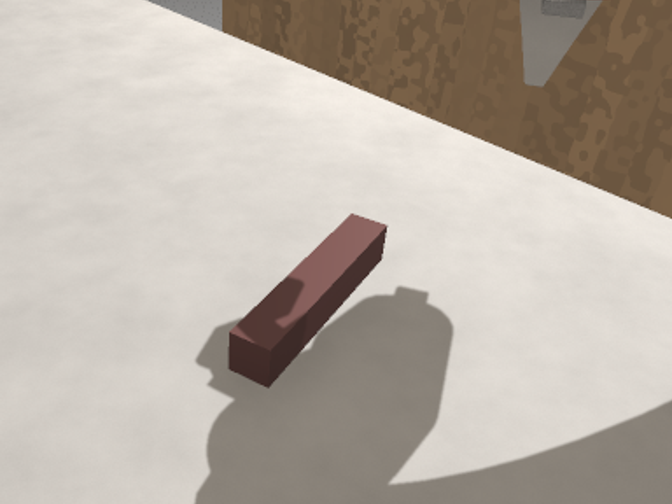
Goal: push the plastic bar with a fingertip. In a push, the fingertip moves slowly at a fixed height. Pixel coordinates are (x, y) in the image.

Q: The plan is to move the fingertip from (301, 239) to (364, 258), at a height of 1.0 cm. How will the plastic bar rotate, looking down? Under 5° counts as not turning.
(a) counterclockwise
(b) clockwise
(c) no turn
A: b
